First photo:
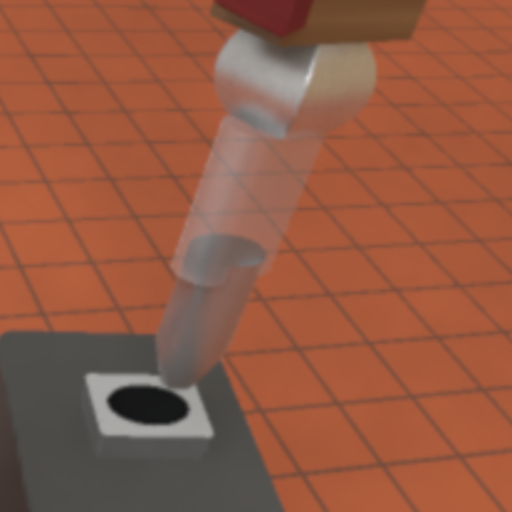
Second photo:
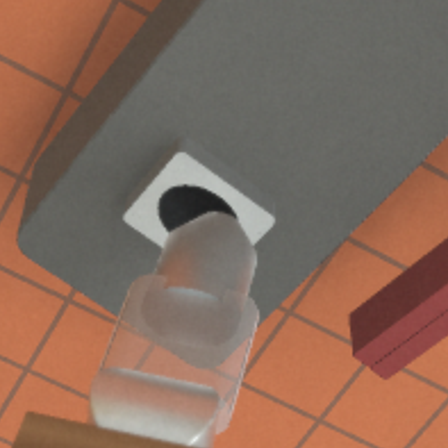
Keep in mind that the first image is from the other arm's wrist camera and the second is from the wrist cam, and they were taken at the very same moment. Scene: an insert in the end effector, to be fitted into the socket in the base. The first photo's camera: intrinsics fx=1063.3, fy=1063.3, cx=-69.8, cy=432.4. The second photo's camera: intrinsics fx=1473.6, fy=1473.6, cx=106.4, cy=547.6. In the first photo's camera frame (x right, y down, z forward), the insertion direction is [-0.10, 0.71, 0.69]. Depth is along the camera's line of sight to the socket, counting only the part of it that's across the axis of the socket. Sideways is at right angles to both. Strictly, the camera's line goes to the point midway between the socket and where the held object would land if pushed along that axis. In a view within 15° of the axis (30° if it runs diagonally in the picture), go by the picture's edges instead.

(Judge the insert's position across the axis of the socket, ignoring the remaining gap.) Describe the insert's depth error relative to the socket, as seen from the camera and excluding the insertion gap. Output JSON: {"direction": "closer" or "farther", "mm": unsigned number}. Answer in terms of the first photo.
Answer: {"direction": "closer", "mm": 6}
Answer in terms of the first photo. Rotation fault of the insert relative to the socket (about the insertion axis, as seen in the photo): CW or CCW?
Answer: CCW
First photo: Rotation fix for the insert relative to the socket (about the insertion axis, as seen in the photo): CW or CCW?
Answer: CW
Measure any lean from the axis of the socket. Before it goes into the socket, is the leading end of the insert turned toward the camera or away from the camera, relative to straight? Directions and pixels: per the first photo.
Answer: toward
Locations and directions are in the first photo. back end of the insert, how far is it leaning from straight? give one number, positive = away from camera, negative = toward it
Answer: +9°
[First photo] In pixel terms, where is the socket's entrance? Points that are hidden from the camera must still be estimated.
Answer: (148, 404)
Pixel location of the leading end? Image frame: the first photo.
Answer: (177, 381)
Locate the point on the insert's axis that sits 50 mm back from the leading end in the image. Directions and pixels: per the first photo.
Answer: (296, 72)
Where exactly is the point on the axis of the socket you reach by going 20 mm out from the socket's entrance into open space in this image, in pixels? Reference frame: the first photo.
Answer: (178, 312)
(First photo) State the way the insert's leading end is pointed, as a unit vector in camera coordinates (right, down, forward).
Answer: [-0.18, 0.80, 0.58]
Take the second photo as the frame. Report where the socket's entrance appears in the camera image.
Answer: (198, 219)
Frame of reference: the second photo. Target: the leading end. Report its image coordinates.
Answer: (219, 225)
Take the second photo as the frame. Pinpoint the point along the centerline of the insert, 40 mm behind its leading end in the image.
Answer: (165, 390)
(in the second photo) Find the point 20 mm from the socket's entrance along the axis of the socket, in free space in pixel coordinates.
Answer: (194, 287)
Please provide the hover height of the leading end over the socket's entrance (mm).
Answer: 11 mm
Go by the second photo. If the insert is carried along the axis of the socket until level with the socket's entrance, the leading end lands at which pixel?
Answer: (221, 189)
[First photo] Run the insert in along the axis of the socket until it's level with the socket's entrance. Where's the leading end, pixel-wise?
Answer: (160, 430)
